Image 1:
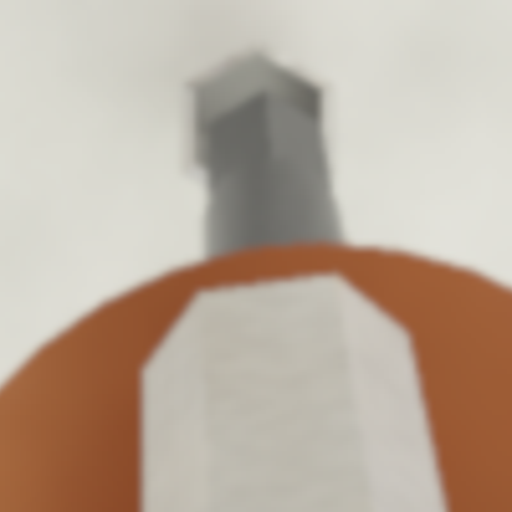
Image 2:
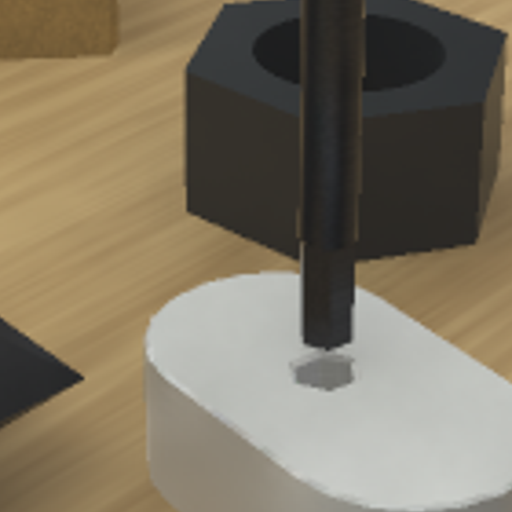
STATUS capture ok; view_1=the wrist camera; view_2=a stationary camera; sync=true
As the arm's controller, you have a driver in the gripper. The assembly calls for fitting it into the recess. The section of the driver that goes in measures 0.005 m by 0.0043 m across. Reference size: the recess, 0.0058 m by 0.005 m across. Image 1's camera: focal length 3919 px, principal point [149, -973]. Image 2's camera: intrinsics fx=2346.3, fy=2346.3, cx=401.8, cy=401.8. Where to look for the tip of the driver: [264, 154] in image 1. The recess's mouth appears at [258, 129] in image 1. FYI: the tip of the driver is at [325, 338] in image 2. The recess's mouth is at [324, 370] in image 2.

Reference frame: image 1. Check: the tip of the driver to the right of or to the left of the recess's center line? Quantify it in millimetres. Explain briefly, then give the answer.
Tip at [264, 154], recess at [258, 129]
Gap along the axis ≈ 3.3 mm
Pushed straight in, it lands at [261, 131]
Its miss has a component of 3.1 px right
Scale that way ≈ 25.82 px/mm
Offset = 3.1 / 25.82 = 0.1 mm
Answer: right, 0.1 mm
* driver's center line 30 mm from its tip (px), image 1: [293, 415]
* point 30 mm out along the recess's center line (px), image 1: [285, 380]
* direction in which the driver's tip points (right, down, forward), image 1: [0.00, 0.02, 1.00]
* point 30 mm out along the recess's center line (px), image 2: [331, 51]
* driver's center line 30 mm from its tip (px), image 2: [333, 13]
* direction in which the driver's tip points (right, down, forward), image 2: [-0.04, 0.85, 0.53]
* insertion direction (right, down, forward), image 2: [-0.04, 0.84, 0.53]
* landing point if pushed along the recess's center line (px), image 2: [325, 371]
